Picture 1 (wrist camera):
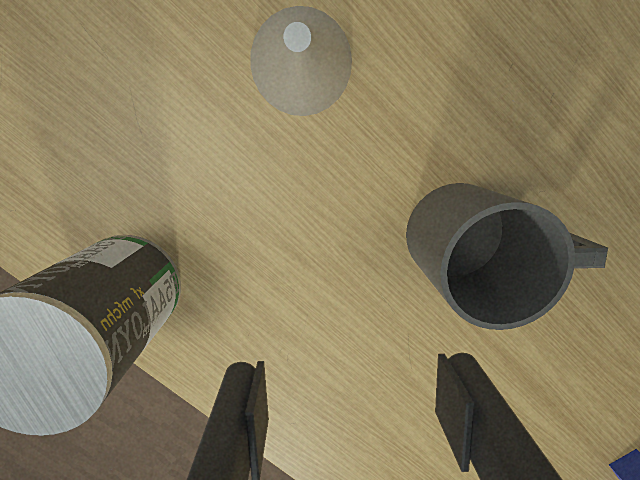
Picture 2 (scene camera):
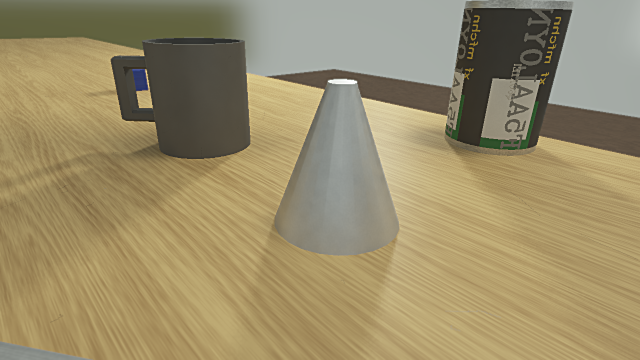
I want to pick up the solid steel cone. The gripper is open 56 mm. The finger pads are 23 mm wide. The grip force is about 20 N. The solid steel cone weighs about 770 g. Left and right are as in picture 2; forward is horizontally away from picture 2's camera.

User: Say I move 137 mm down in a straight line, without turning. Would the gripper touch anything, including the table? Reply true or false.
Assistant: false
